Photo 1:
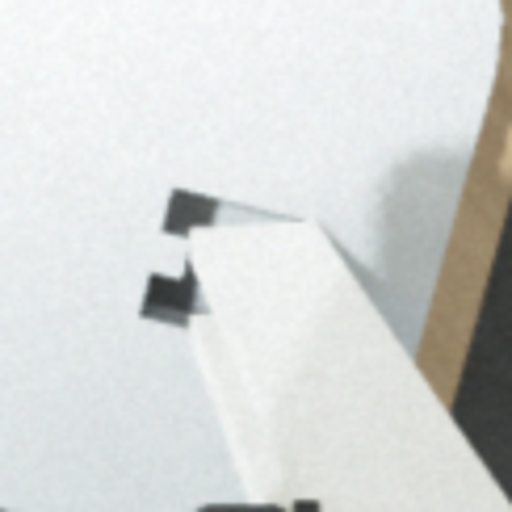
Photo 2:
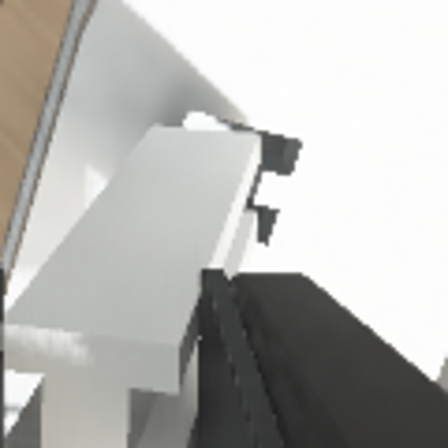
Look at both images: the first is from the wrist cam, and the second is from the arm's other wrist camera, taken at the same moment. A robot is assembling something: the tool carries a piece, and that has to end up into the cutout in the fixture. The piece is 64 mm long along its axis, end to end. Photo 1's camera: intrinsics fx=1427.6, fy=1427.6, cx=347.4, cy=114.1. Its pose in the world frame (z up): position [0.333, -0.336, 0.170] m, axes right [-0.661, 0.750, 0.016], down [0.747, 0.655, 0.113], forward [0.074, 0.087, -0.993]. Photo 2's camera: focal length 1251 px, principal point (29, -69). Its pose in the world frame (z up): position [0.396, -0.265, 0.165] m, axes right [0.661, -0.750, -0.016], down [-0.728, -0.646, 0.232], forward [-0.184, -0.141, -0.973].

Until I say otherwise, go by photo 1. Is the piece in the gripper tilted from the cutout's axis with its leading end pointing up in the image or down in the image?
up
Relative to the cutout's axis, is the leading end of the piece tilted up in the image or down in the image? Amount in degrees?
up, 10°
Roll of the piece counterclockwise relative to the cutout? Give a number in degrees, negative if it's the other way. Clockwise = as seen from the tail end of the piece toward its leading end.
+15
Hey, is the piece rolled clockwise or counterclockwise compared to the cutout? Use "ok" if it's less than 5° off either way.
counterclockwise
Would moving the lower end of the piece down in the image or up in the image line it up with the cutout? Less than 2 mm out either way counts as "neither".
neither
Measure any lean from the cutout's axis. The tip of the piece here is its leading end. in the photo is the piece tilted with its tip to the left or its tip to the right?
left
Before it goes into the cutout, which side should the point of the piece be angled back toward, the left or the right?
It should be angled back toward the right.
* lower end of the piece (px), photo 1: (252, 283)
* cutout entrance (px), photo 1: (221, 268)
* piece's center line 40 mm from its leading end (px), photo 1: (360, 491)
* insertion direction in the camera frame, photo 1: [-0.02, -0.11, 0.99]
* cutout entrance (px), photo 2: (229, 179)
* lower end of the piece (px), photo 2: (204, 182)
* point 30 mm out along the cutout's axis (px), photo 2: (273, 314)
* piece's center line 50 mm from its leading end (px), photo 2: (123, 346)
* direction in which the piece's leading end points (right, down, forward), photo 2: [0.26, -0.06, 0.96]
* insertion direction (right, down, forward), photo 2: [0.02, -0.23, 0.97]
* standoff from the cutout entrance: 2.7 mm
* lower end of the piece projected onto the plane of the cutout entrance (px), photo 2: (201, 172)
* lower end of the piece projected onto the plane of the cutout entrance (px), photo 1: (254, 277)
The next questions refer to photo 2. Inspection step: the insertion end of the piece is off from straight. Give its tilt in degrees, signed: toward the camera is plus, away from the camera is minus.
-14°
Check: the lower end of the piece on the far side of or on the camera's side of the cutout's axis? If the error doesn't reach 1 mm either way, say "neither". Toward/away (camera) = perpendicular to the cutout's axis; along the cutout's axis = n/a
camera's side
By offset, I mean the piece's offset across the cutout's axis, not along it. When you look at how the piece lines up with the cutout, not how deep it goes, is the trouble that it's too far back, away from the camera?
No
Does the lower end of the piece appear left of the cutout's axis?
yes
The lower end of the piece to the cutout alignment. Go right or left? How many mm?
right, 2.8 mm
